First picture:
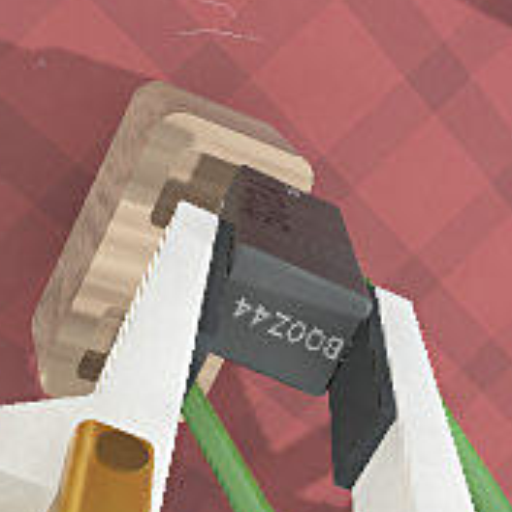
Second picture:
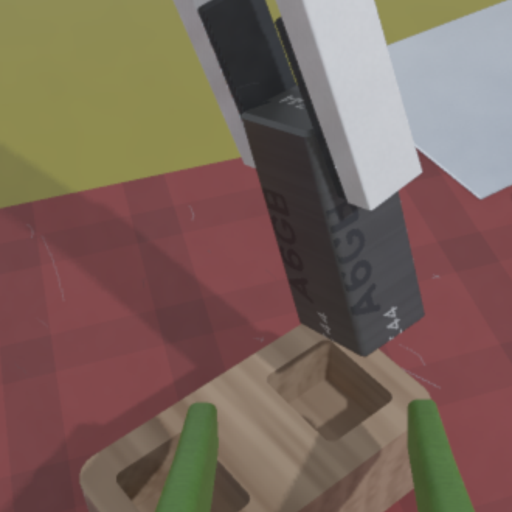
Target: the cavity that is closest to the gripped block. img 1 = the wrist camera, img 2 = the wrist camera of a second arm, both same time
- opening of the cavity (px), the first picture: (214, 201)
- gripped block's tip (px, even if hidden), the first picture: (273, 223)
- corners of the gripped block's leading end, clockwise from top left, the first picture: (242, 167), (337, 210), (302, 278), (208, 237)
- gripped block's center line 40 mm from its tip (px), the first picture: (280, 308)
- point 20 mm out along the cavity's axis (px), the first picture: (241, 243)
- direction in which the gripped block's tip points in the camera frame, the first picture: [-0.08, -0.26, 0.96]
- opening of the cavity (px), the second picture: (328, 388)
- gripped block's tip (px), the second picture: (361, 320)
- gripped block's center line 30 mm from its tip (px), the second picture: (327, 184)
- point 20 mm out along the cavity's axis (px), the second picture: (326, 321)
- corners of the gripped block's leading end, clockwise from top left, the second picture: (303, 323), (358, 287), (422, 317), (365, 357)
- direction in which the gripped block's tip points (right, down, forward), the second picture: [0.23, 0.87, 0.44]
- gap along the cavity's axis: 19.7 mm
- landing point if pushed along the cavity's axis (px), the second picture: (361, 386)
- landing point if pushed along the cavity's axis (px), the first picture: (243, 184)
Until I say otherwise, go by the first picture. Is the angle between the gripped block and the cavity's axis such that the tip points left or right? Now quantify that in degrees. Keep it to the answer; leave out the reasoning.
right, 16 deg
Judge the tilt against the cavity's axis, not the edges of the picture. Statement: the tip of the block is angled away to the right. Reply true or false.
true
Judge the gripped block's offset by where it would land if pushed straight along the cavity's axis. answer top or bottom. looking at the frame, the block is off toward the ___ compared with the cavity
top
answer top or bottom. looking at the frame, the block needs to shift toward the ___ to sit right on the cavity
bottom
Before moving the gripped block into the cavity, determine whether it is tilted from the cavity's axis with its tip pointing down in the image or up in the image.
down
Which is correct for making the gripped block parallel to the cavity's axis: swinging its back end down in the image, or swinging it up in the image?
down
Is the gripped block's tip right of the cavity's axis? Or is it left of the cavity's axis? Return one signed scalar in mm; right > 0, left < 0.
6.2
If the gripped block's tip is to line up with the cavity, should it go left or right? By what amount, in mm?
left, 6.2 mm
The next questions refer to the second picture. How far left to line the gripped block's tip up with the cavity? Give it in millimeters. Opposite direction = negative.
6.8
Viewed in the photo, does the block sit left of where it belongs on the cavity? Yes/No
No
